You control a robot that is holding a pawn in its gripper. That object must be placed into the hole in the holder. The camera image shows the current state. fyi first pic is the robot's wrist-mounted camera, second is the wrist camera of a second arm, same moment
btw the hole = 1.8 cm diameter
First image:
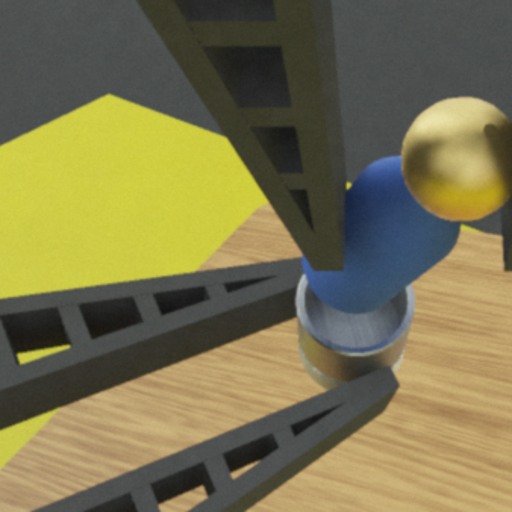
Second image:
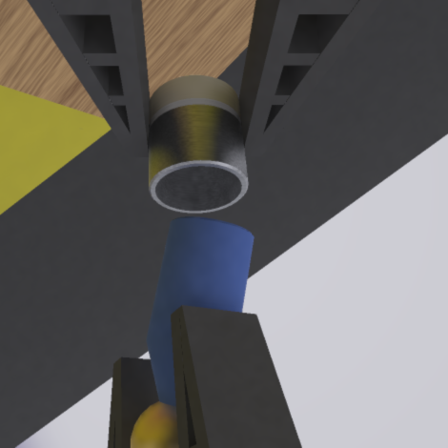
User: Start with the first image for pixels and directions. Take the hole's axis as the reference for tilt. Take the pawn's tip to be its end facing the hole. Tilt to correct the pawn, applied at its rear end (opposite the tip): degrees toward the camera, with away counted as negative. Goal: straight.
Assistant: -4°
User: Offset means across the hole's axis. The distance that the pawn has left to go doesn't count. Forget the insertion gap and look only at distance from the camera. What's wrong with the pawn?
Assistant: Too far from the camera.
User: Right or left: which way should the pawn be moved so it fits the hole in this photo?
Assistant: right
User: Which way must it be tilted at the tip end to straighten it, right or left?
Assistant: right
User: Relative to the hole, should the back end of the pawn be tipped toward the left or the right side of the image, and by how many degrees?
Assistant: Toward the left side, 19 degrees
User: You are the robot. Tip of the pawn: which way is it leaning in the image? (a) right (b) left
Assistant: b
